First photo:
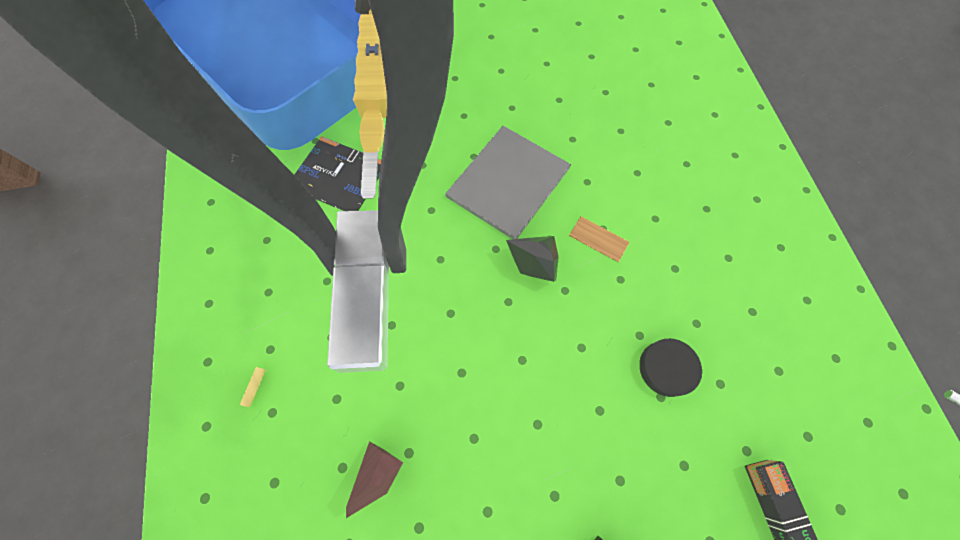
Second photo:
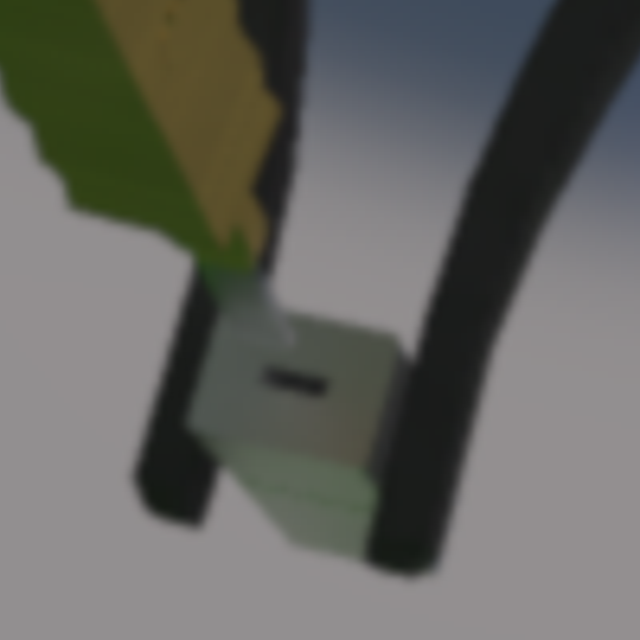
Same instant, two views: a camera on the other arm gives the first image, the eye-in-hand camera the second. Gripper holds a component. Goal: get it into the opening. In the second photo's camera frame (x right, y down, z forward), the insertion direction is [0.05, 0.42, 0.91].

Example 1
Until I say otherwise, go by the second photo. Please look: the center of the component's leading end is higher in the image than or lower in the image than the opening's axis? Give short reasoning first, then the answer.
Tip at (268, 342), opening at (294, 381)
Gap along the axis ≈ 6.4 mm
Pushed straight in, it lands at (283, 365)
Its miss has a component of 16.1 px toward the top of the picture
Scale that way ≈ 13.63 px/mm
Offset = 16.1 / 13.63 = 1.2 mm
Answer: higher

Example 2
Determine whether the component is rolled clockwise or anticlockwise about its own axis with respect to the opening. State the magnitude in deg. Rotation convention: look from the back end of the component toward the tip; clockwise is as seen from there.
4 degrees clockwise

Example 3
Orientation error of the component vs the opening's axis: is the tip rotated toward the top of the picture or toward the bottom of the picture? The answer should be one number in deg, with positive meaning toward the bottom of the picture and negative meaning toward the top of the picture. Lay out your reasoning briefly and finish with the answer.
Tip at (268, 342)
50 mm back along its center line: (101, 12)
If it were straight, that would be at (106, 101)
The difference has a component of 91.2 px toward the top of the picture
At about 17.34 px/mm, that's 91.2 / 17.34 = 5.3 mm
Its back end leans asin(5.3 / 50) = 6° that way, so its tip points toward the bottom of the picture
Answer: 6

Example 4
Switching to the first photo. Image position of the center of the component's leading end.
(368, 198)

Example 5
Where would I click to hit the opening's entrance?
(364, 218)

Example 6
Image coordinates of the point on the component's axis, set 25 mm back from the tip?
(372, 125)

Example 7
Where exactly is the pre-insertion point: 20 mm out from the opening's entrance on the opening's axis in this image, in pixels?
(366, 161)

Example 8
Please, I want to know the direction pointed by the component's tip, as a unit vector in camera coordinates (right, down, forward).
[0.01, 0.97, -0.26]

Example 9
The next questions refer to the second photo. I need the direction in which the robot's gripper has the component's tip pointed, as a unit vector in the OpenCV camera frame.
[0.07, 0.51, 0.85]

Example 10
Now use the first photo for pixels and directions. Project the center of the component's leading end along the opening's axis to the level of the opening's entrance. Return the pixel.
(367, 217)
